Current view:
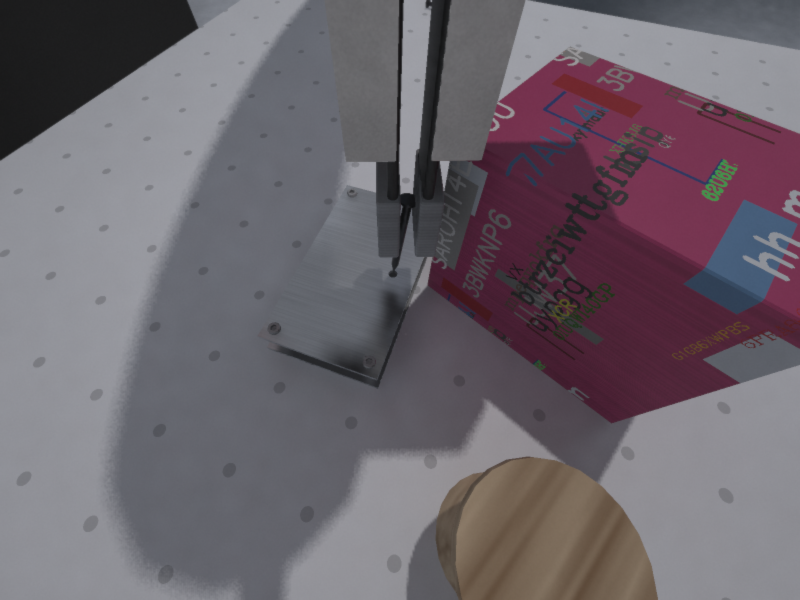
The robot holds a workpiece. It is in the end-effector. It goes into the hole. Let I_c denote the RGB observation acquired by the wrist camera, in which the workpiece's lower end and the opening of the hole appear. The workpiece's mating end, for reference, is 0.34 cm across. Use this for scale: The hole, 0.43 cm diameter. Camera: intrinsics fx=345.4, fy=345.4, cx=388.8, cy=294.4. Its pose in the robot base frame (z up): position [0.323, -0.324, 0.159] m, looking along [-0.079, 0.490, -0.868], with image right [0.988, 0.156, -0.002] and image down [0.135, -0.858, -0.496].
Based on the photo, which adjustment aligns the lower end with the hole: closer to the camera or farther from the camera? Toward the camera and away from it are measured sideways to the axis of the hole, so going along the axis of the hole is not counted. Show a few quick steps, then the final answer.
Lower end at (393, 271), hole at (392, 273)
Gap along the axis ≈ 9.6 mm
Pushed straight in, it lands at (393, 282)
Its miss has a component of 8.3 px closer to the camera
Scale that way ≈ 1.76 px/mm
Offset = 8.3 / 1.76 = 4.7 mm
So: farther

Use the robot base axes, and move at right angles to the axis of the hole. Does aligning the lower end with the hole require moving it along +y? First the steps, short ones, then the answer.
Move right ≈ -0.3 mm, along [0.99, 0.14, 0.00]
Move farther from the camera ≈ 4.7 mm, along [-0.14, 0.99, 0.00]
y: -0.3 × 0.14 + 4.7 × 0.99 = 4.6 mm
So: yes

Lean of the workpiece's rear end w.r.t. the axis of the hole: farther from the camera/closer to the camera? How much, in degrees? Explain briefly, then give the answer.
Lower end at (393, 271)
30 mm back along its center line: (404, 219)
If it were straight, that would be at (394, 226)
The difference has a component of 8.9 px farther from the camera
At about 2.01 px/mm, that's 8.9 / 2.01 = 4.4 mm
Its rear end leans asin(4.4 / 30) = 8° that way, so its lower end points closer to the camera
So: farther, 8°

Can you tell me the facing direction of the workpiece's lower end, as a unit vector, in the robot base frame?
[-0.11, -0.16, -0.98]

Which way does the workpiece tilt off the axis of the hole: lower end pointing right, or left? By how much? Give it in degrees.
left, 8°

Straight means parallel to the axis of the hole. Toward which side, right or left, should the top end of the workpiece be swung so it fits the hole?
left

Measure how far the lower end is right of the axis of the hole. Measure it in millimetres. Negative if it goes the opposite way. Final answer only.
0.3

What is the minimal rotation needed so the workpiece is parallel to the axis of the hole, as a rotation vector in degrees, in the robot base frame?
[9, -6, 0]

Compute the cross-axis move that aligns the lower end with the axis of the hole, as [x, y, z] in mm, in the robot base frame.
[-0.9, 4.7, 0.0]
